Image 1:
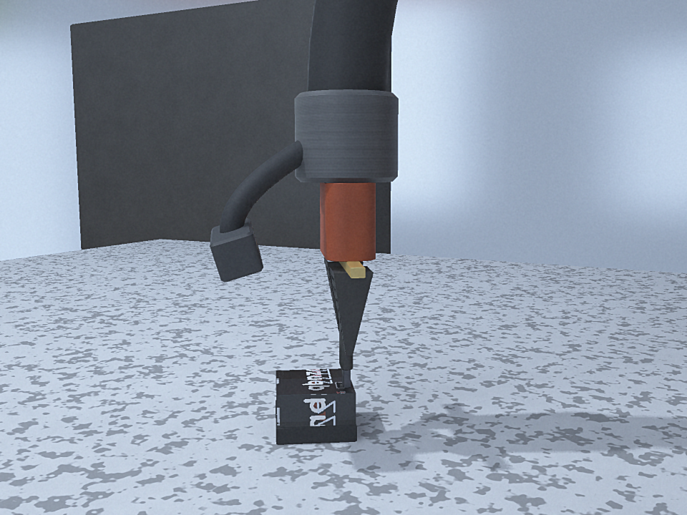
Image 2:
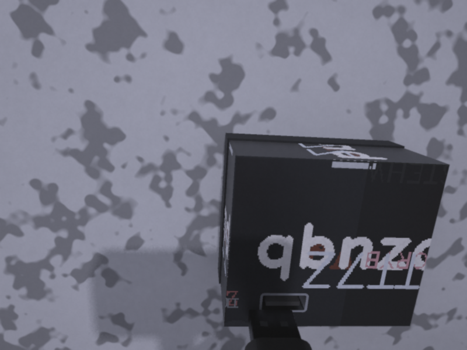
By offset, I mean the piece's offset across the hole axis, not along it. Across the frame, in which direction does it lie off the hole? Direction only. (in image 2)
left
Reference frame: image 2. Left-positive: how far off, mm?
4.8 mm
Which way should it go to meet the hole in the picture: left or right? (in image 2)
Right
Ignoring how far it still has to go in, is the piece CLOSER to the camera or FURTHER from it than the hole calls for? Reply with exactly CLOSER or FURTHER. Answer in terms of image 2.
FURTHER
